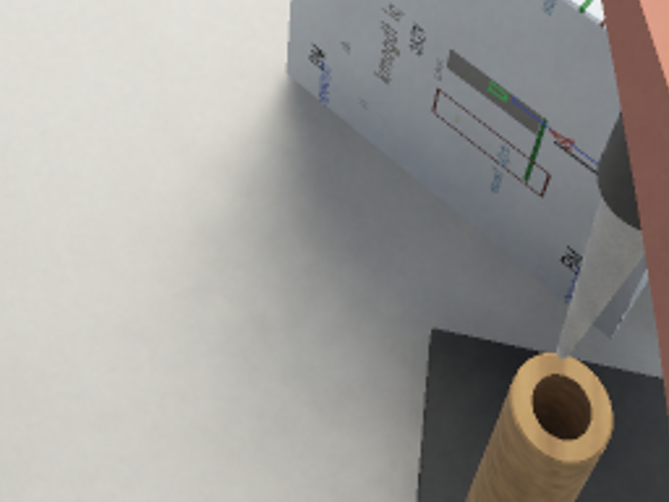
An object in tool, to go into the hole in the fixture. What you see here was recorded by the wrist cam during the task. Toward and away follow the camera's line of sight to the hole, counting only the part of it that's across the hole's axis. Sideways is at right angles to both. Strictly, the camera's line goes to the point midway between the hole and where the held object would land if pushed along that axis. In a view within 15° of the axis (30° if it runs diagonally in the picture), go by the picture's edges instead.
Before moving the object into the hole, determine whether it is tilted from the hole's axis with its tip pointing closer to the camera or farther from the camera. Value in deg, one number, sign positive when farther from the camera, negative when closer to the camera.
-1
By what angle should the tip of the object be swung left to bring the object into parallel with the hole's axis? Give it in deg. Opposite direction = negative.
-1
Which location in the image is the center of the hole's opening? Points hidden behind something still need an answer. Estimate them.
[561, 406]
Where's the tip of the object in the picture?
[561, 353]
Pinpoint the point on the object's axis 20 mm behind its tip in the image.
[591, 293]
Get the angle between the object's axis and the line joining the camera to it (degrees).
24
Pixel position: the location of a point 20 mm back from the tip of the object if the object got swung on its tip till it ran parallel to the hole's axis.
[588, 294]
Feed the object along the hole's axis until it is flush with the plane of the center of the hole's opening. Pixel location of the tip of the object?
[540, 401]
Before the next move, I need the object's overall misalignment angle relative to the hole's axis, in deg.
1
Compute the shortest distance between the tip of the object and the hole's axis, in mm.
3.2
